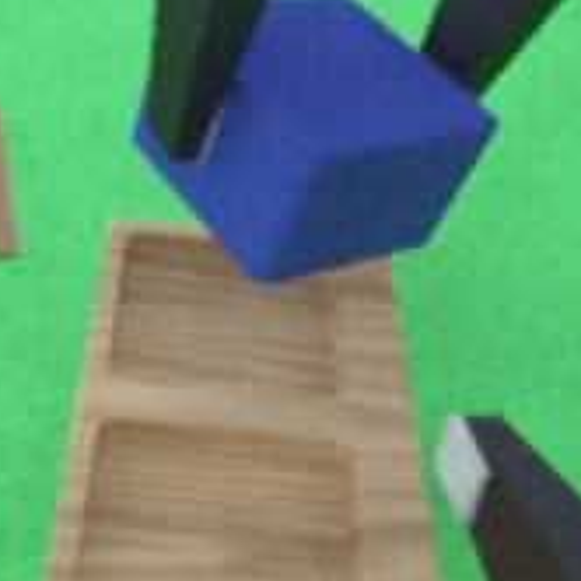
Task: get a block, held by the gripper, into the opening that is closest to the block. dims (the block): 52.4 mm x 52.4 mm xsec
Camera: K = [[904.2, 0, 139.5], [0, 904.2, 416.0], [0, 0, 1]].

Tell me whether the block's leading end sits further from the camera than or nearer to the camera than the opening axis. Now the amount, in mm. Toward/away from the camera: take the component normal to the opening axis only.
11.3 mm further
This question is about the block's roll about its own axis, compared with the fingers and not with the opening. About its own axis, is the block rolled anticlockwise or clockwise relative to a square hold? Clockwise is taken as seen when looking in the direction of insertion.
anticlockwise
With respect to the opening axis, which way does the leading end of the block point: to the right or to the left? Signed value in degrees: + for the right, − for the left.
-11
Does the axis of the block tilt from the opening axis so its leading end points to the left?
yes
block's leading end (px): (280, 190)
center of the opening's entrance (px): (228, 307)
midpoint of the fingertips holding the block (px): (300, 142)
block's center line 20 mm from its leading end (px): (314, 111)
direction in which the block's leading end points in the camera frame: [-0.24, 0.63, 0.73]
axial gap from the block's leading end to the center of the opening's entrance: 26.6 mm
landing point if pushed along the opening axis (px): (263, 282)
